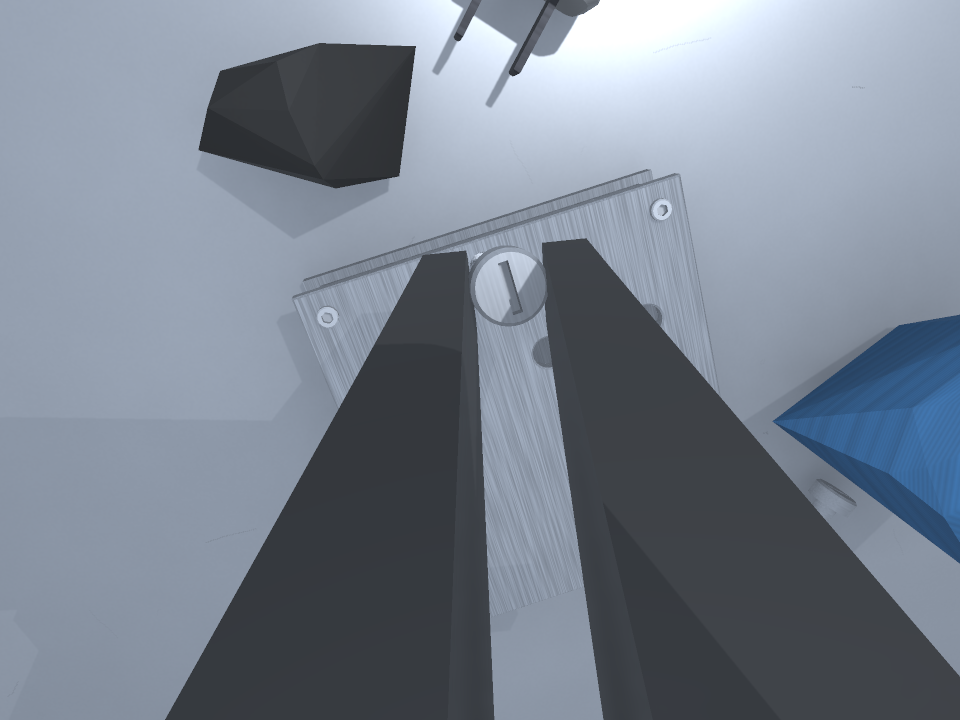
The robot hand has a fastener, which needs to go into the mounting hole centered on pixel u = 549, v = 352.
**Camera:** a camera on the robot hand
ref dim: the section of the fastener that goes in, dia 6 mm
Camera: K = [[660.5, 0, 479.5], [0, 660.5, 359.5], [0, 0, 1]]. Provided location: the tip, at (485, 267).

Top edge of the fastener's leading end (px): (485, 251)
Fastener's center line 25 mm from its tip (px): (507, 285)
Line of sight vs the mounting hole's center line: 22°
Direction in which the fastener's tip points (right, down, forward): [-0.12, -0.24, 0.96]
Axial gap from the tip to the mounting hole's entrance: 11.7 mm
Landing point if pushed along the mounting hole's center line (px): (477, 256)

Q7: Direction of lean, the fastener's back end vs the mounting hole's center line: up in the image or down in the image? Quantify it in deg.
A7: Up, 5°

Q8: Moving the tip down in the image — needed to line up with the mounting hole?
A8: Yes

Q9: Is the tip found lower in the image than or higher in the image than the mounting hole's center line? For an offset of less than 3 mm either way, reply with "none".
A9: Higher

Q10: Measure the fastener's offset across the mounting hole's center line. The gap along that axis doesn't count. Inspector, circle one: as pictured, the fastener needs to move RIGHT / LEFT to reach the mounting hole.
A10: Right

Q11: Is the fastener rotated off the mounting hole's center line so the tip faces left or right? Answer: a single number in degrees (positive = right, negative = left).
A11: 0
